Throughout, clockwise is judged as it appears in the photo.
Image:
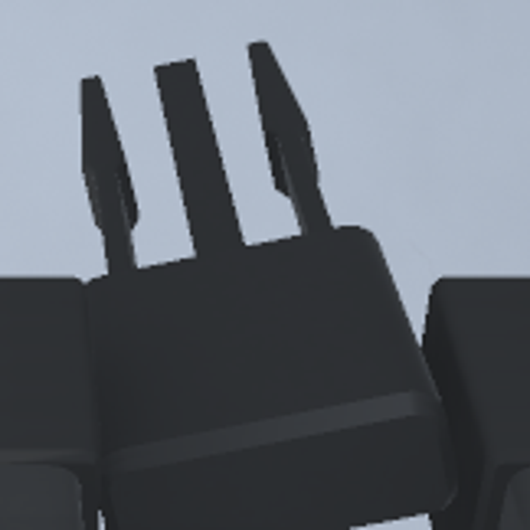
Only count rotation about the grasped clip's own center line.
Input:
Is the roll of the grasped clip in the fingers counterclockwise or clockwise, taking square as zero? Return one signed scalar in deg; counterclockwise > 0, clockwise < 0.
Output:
13
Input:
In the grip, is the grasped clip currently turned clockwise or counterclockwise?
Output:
Counterclockwise
